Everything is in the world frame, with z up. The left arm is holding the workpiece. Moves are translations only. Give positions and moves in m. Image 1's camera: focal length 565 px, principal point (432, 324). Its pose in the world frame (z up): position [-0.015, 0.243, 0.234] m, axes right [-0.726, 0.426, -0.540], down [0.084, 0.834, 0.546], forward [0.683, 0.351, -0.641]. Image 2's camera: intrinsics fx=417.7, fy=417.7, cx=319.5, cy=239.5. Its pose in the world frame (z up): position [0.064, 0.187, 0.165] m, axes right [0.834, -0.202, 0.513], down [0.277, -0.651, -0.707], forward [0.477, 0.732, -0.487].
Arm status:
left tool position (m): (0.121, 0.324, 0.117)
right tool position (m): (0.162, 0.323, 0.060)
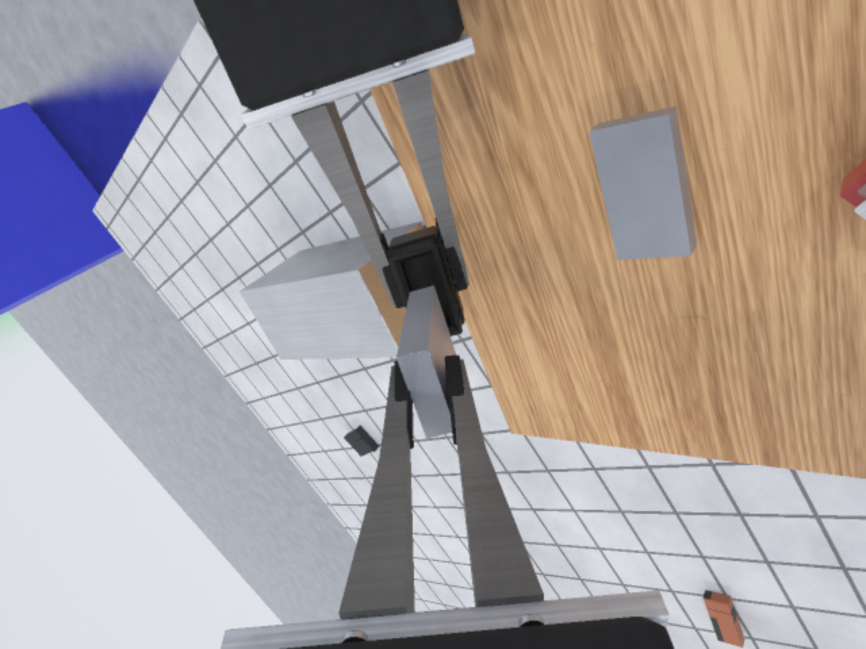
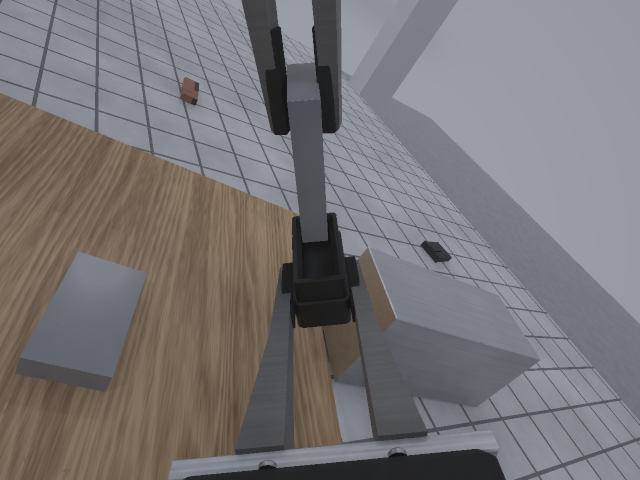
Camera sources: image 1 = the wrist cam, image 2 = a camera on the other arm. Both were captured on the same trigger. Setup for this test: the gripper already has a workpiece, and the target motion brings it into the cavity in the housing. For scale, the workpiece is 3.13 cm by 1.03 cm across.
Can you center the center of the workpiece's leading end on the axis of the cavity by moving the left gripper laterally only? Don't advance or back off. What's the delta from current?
(-0.001, -0.009, -0.001)
